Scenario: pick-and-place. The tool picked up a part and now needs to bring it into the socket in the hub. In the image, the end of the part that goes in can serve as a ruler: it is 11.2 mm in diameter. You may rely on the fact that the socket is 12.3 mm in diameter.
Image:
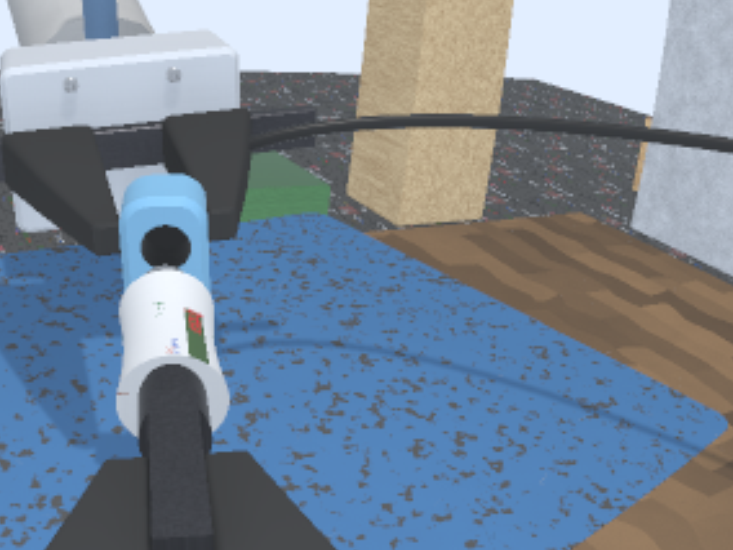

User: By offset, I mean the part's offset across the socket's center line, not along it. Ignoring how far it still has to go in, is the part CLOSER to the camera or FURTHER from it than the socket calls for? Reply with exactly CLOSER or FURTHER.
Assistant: FURTHER
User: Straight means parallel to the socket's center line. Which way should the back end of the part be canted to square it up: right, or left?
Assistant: It should be canted left.
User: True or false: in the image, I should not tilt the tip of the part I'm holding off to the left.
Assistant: True
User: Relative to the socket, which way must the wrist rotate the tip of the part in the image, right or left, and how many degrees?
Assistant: Right, 3 degrees
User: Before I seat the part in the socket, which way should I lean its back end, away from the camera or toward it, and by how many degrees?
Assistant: Away from the camera, by 2 degrees.
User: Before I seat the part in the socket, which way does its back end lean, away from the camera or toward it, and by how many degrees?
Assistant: Toward the camera, by 2 degrees.
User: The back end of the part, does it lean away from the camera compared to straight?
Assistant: No
